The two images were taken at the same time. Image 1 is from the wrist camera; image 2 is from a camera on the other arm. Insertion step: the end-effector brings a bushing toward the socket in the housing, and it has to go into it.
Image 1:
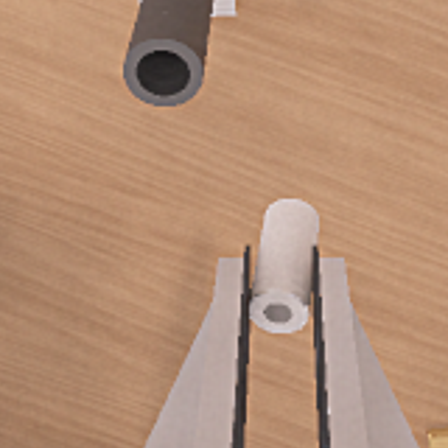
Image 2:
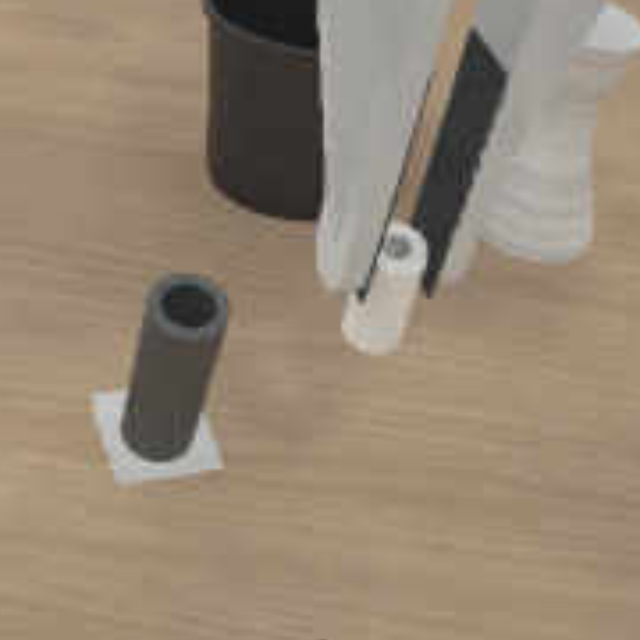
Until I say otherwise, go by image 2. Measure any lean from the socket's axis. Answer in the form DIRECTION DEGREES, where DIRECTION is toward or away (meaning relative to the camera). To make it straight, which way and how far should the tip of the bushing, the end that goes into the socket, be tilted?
toward 5
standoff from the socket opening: 15 mm
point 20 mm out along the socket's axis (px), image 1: [147, 147]
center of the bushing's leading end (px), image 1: [292, 219]
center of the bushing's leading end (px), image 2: [372, 327]
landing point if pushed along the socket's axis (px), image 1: [291, 160]
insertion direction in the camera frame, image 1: [0.00, -0.46, 0.89]
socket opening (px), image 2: [188, 305]
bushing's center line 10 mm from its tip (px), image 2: [384, 287]
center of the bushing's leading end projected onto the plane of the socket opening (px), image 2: [345, 388]
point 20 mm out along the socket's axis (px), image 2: [210, 220]

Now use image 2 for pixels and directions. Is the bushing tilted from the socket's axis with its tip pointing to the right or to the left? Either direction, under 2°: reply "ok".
right

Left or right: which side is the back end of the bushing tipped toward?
Left

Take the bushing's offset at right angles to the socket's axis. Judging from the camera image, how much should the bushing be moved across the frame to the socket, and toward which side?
27 mm toward the left
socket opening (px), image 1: [163, 73]

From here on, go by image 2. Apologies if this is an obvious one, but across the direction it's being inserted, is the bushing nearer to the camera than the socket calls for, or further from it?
nearer
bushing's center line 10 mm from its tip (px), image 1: [285, 266]
